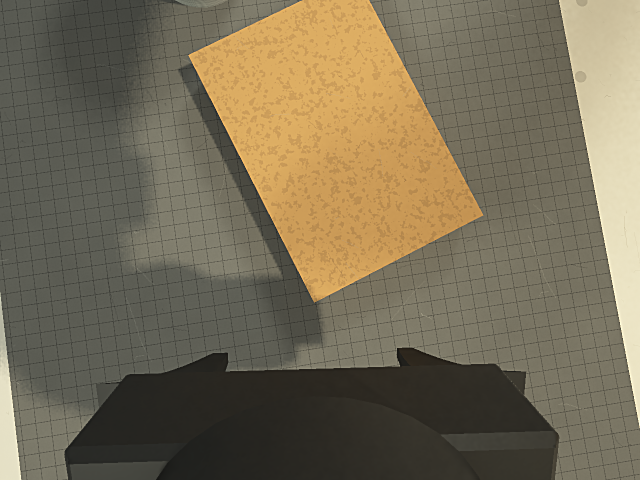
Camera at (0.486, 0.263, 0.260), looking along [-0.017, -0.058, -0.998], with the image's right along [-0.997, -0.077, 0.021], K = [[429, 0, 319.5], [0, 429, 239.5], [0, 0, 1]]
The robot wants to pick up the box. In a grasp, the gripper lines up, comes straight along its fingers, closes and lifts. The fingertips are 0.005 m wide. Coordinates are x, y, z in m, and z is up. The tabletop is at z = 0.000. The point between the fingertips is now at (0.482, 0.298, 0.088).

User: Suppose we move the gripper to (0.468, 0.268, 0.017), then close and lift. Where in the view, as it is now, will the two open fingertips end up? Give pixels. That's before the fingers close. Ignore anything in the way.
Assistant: (281, 277) and (400, 274)

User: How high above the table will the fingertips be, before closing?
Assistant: 0.017 m

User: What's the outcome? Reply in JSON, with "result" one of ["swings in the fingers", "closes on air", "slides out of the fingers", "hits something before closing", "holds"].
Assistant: {"result": "slides out of the fingers"}

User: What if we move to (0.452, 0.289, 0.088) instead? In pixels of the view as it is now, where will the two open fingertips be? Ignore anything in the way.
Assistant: (306, 339) and (474, 334)

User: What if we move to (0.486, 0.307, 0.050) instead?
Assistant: (232, 357) and (371, 353)

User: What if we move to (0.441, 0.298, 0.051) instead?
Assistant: (327, 347) and (465, 343)

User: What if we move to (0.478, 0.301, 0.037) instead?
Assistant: (254, 343) and (385, 339)

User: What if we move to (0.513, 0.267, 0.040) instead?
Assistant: (191, 270) and (322, 266)

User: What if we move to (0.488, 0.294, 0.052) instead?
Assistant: (229, 331) and (369, 327)
